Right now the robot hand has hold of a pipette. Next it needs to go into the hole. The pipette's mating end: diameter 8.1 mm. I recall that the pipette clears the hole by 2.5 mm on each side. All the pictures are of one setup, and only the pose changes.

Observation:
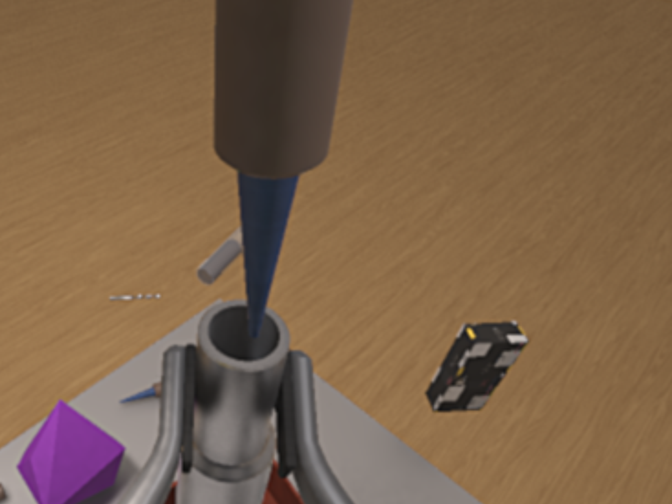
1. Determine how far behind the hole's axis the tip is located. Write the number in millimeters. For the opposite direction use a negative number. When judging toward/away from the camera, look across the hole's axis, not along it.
-10.0
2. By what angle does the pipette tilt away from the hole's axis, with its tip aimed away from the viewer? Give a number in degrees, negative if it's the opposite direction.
-1
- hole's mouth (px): (243, 332)

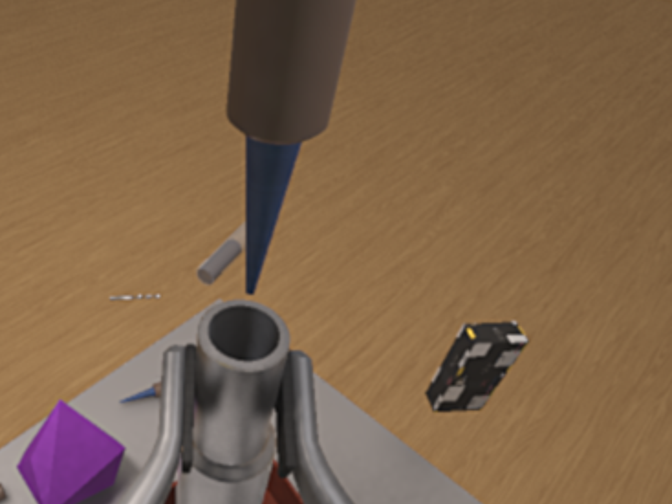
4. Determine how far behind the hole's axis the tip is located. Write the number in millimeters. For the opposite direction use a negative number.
0.0
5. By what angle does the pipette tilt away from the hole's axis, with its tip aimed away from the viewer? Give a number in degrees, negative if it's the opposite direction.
0
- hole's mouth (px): (243, 332)

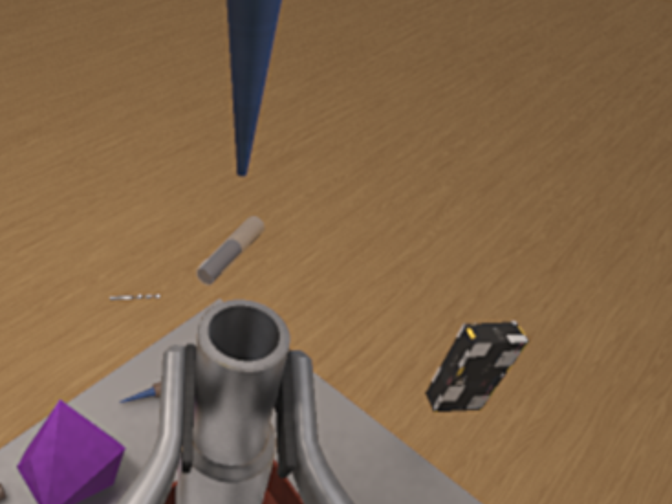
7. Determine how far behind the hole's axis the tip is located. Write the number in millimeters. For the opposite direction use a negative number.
5.9
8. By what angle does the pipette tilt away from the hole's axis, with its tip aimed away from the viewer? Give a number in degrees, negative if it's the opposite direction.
1
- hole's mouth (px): (243, 332)

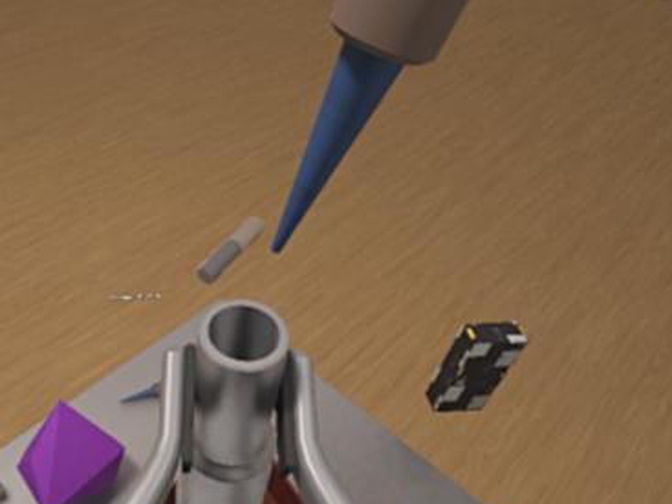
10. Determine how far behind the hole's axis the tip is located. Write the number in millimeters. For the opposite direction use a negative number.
-1.7
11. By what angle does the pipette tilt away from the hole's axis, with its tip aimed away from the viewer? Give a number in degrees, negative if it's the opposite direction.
-8
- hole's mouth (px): (243, 332)

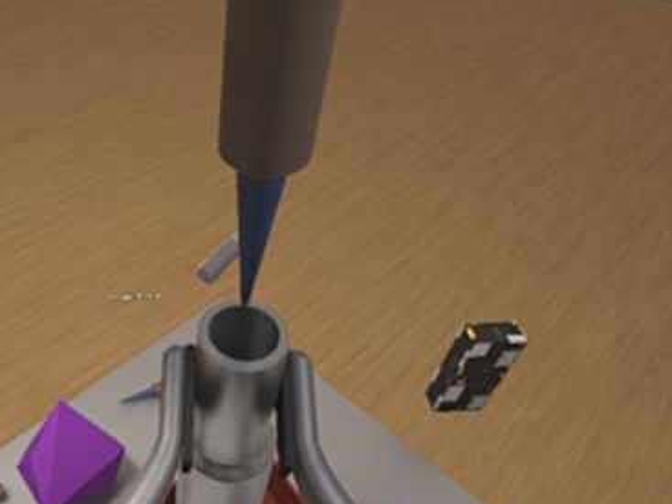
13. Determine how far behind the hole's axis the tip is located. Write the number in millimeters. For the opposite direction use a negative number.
3.9
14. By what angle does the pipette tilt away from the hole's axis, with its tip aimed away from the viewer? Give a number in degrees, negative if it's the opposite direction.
2
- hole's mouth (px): (243, 332)

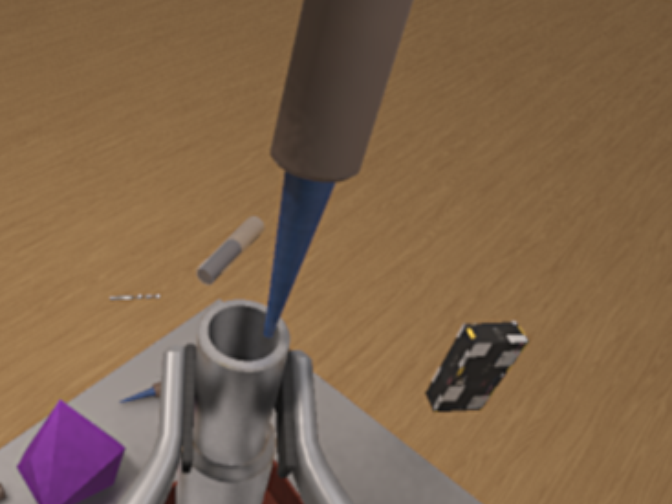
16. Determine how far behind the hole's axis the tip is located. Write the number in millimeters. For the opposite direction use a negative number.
-0.9
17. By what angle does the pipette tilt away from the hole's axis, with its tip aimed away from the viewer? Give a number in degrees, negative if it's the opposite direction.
-12
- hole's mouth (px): (243, 332)

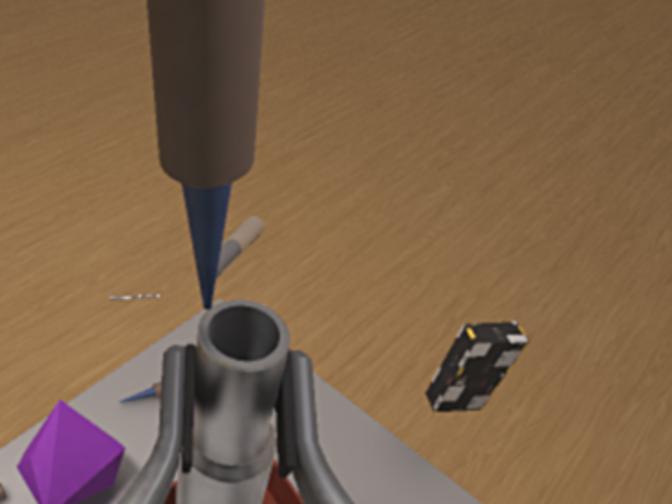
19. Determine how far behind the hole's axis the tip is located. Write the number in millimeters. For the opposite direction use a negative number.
1.9
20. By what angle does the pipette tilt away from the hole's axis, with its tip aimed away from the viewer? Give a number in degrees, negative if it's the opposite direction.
4
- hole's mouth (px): (243, 332)

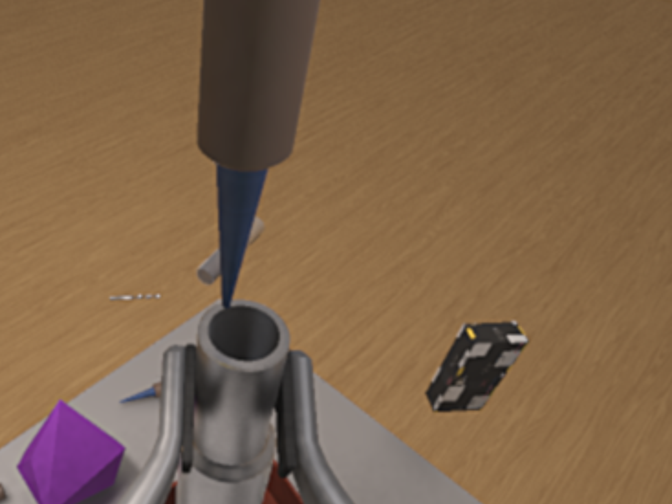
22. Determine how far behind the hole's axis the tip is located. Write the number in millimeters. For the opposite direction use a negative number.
1.0
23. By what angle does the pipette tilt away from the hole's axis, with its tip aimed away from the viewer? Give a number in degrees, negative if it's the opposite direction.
0
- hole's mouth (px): (243, 332)
